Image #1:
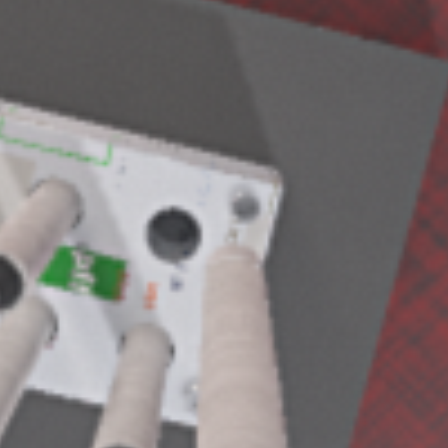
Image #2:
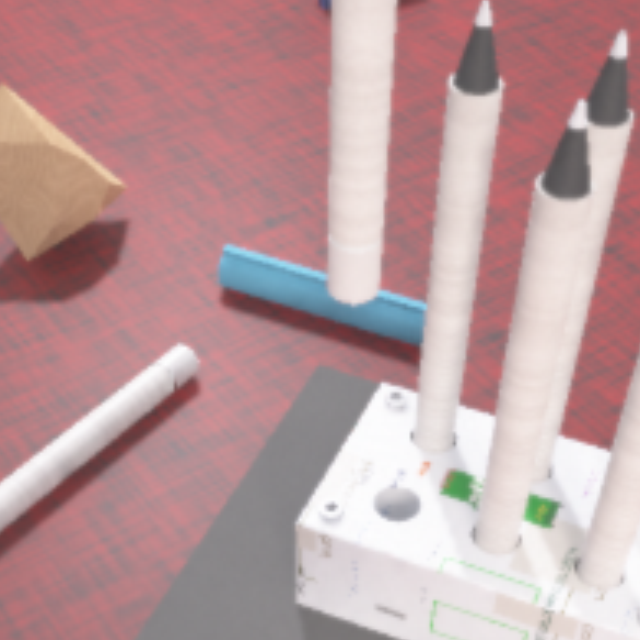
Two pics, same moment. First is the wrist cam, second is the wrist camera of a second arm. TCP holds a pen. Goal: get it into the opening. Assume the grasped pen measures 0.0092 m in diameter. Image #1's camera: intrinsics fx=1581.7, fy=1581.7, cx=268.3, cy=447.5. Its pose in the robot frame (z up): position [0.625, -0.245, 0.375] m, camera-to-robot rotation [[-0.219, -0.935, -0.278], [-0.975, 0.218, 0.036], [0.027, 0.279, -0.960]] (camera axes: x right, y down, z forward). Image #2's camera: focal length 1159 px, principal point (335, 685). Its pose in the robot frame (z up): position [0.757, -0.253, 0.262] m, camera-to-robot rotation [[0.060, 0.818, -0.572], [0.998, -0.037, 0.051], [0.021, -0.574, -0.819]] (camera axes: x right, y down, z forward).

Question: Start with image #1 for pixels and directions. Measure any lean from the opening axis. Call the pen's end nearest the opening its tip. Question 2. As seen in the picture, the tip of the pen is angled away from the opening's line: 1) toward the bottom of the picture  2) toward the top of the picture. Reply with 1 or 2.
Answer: 2

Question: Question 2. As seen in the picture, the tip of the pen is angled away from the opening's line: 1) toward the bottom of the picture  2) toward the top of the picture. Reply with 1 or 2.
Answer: 2

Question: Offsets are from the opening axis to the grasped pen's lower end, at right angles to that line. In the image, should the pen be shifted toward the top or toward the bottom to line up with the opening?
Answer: Toward the bottom

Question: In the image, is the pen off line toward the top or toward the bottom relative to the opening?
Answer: Toward the top
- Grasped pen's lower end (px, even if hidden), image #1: (233, 271)
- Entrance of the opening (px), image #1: (173, 235)
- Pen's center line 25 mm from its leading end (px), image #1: (235, 309)
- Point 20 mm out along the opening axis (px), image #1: (169, 252)
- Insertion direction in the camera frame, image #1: [-0.03, -0.28, 0.96]
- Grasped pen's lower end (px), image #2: (353, 292)
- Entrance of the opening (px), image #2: (396, 503)
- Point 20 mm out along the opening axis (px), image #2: (403, 433)
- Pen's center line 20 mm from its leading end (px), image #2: (357, 183)
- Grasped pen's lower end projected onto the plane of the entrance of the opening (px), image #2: (344, 505)
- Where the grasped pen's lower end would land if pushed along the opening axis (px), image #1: (231, 222)
